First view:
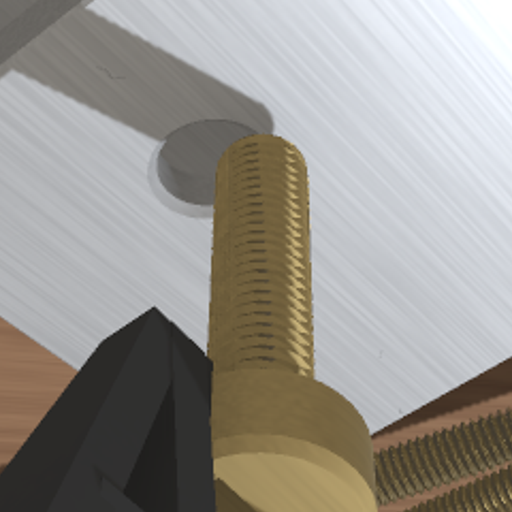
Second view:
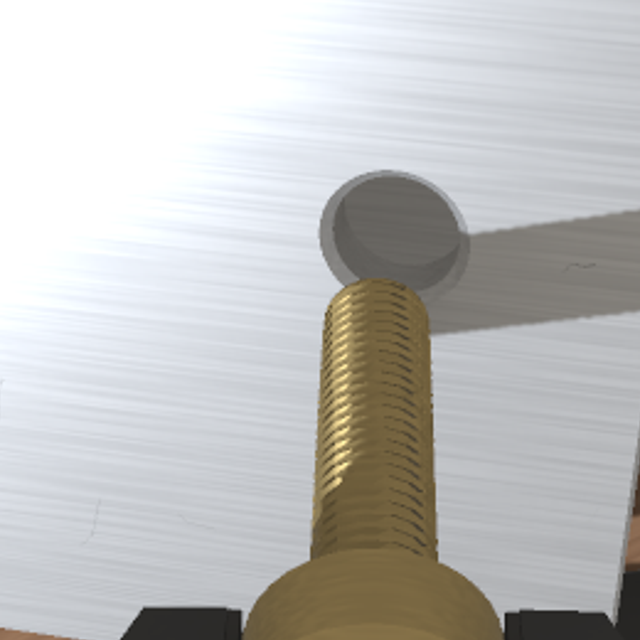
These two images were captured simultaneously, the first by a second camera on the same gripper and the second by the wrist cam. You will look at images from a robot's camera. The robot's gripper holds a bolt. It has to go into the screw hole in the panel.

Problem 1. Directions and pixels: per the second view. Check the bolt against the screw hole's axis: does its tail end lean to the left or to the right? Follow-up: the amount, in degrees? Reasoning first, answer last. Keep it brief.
Tip at [376, 322]
30 mm back along its center line: [373, 586]
If it were straight, that would be at [280, 578]
The difference has a component of 89.9 px to the right
At about 16.5 px/mm, that's 89.9 / 16.5 = 5.4 mm
Its tail end leans asin(5.4 / 30) = 10° that way, so its tip points to the left
Answer: right, 10 degrees
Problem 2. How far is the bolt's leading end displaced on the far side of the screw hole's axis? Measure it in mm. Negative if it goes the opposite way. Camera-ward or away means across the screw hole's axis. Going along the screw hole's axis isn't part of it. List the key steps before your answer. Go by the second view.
The second view: tip at [376, 322], screw hole at [393, 241]
The first view: tip at [262, 172], screw hole at [211, 170]
Let g be the gap along the axis, d the offset away from the second view's camera, and s the offset to the right in the second view
s ≈ 0.9 mm
In the second view it looks 5.9 mm out along the axis: 0.51 g + 0.86 d - 0.01 s = 5.9
In the first view it looks 0.7 mm out along the axis: 0.65 g - 0.21 d - 0.73 s = 0.7
Solving: g = 3.6 mm, d = 4.7 mm
Answer: 4.7
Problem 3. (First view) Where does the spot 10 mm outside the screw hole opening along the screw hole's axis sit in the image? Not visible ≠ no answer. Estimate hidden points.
[221, 249]
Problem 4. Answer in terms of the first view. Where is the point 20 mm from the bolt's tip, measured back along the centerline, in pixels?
[260, 314]
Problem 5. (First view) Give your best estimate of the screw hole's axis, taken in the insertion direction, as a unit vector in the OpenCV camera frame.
[-0.10, -0.77, 0.64]
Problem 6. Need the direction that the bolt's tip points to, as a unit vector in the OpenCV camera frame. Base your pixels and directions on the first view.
[0.01, -0.66, 0.75]
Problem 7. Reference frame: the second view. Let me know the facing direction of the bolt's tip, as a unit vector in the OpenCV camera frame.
[0.01, -0.66, 0.75]
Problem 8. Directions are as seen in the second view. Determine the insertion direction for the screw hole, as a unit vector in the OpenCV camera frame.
[0.20, -0.65, 0.74]
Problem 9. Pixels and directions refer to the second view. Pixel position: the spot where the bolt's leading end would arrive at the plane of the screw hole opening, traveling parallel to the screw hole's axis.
[385, 297]
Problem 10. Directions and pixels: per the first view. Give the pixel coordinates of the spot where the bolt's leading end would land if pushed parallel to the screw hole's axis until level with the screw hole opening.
[257, 145]
